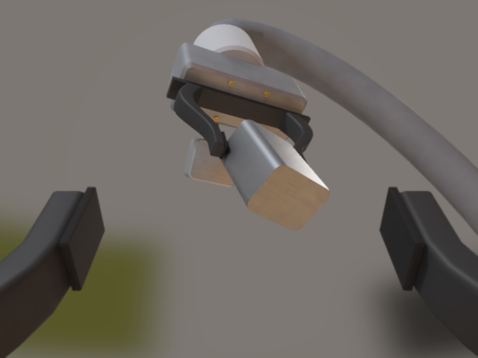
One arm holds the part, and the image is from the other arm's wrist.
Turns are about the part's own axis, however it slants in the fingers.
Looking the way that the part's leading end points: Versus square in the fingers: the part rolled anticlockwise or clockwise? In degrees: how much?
Anticlockwise, 17°
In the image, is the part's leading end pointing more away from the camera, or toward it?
Toward
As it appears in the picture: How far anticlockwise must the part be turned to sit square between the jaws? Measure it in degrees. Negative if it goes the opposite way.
17
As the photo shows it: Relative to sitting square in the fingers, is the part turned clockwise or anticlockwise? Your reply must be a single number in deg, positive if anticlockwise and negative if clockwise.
-17
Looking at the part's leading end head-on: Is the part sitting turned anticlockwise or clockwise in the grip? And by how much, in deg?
Clockwise, 17°
